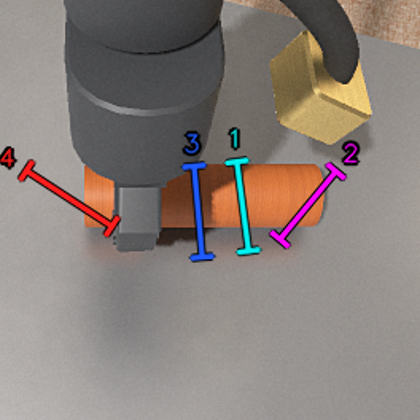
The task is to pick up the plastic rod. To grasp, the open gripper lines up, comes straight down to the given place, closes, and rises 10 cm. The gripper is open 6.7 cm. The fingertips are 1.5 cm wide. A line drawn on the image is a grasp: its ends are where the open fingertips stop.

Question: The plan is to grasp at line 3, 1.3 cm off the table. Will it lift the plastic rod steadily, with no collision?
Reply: Yes.
